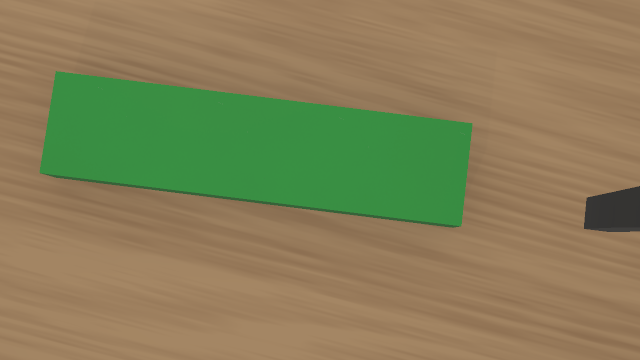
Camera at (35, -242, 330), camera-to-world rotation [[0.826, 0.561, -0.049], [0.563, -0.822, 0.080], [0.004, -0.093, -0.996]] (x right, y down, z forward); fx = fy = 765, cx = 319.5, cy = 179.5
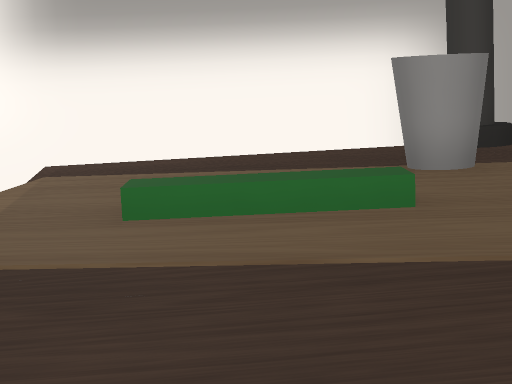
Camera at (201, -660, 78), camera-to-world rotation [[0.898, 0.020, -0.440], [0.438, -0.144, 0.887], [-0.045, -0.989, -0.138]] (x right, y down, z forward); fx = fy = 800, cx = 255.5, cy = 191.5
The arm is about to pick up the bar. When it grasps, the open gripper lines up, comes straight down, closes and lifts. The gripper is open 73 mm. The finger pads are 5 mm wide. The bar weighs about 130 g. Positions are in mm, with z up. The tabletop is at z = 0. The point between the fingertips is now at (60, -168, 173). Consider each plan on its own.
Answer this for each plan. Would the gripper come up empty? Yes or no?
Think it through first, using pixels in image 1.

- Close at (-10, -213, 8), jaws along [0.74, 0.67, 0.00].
Open fingertips: (180, 147) and (350, 124)
Their height above the table: 8 mm
Way in: a finger hits the bar at (363, 113).
Answer: Yes

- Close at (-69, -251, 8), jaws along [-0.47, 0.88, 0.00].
Open fingertips: (90, 218) and (113, 49)
Their height above the table: 8 mm
Way in: clear.
The fingers overlap it by 12 mm from their tips.
Width at the pads: 42 mm
Once gripped, the pads press on it head-on.
Weight: about 130 g
Center of mass: (258, 151), 67 mm horizontally from the middle of where it's gripped
The pads can hold that.
Answer: No

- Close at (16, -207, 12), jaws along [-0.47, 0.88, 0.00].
Open fingertips: (316, 244) and (334, 72)
Their height above the table: 12 mm
Way in: clear.
The fingers overlap it by 8 mm from their tips.
Width at the pads: 41 mm
Once gripped, the pads press on it head-on.
Weight: about 130 g
Center of mass: (258, 151), 29 mm horizontally from the middle of where it's gripped
The pads can hold that.
Answer: No

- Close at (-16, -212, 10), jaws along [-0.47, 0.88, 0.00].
Open fingertips: (245, 211) and (265, 42)
Their height above the table: 10 mm
Way in: clear.
The fingers overlap it by 10 mm from their tips.
Width at the pads: 42 mm
Once gripped, the pads press on it head-on.
Weight: about 130 g
Center of mass: (258, 151), 3 mm horizontally from the middle of where it's gripped
The pads can hold that.
Answer: No

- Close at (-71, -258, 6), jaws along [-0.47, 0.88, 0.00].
Open fingertips: (78, 228) and (101, 60)
Their height above the table: 6 mm
Way in: clear.
The fingers overlap it by 13 mm from their tips.
Width at the pads: 42 mm
Once gripped, the pads press on it head-on.
Weight: about 130 g
Center of mass: (258, 151), 72 mm horizontally from the middle of where it's gripped
The pads can hold that.
Answer: No
